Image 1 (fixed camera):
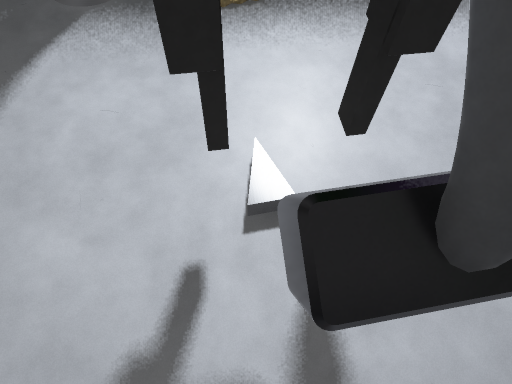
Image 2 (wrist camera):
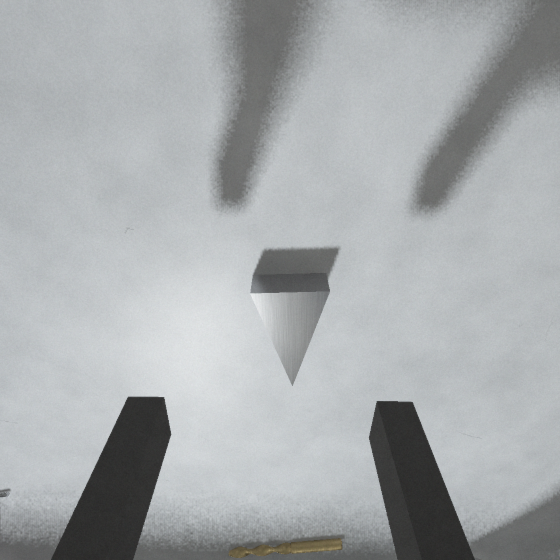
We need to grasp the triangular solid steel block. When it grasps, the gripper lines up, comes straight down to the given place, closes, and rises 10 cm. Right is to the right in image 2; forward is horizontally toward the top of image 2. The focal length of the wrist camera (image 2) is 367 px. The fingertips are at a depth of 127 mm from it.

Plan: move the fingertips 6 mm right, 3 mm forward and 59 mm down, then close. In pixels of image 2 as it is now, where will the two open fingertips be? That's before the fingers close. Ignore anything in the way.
(214, 309) and (359, 312)

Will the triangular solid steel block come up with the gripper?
Yes.

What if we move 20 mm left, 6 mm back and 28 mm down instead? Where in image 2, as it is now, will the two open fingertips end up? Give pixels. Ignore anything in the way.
(140, 369) and (307, 372)

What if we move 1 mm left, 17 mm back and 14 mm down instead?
(182, 413) and (356, 416)

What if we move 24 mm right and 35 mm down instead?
(247, 347) and (411, 350)

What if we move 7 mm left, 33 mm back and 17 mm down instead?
(175, 433) and (338, 436)

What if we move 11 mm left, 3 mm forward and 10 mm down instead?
(144, 385) and (335, 388)

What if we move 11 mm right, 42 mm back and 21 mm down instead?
(219, 439) and (374, 442)
